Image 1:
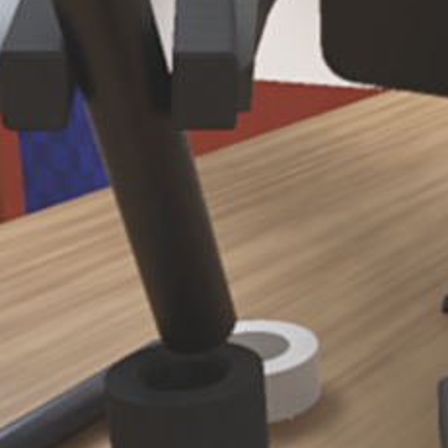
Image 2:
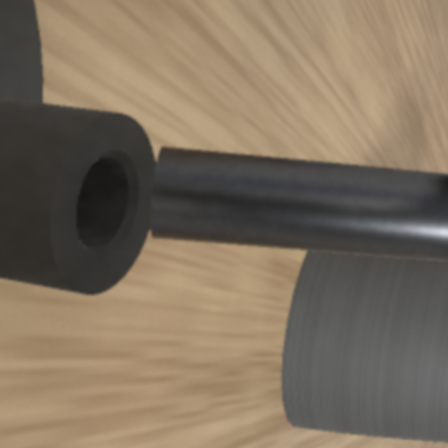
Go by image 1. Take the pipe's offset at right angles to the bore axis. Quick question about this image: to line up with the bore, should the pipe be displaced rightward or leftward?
It should be displaced leftward.
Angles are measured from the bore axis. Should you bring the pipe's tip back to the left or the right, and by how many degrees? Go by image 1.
The left, 9.4°
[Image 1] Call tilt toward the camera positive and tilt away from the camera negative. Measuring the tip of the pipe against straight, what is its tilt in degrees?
-19.9°
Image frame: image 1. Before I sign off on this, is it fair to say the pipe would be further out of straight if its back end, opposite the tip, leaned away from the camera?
No
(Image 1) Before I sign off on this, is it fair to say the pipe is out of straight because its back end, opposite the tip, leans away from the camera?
No
